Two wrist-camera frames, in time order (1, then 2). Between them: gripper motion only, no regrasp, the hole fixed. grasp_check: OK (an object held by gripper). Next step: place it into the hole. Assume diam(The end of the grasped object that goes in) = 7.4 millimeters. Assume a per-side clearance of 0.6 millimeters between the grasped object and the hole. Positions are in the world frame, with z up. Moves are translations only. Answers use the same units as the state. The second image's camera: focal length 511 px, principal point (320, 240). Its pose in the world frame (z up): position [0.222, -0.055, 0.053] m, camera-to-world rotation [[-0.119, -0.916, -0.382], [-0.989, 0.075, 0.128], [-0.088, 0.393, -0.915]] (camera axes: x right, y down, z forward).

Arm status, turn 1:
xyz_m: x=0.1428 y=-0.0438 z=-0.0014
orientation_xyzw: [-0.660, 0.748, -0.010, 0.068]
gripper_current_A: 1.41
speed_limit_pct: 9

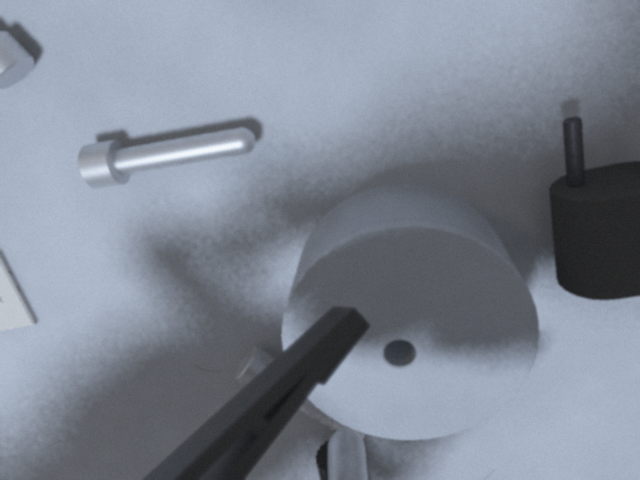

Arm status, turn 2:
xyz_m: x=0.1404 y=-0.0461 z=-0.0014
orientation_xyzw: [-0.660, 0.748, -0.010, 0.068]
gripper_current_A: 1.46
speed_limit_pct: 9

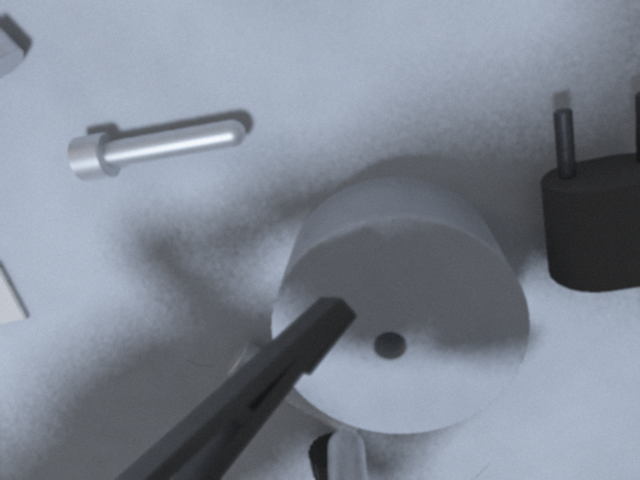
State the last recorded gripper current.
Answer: 1.46 A
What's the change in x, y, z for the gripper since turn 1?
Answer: x=-0.0024 y=-0.0023 z=0.0000
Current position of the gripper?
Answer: x=0.1404 y=-0.0461 z=-0.0014
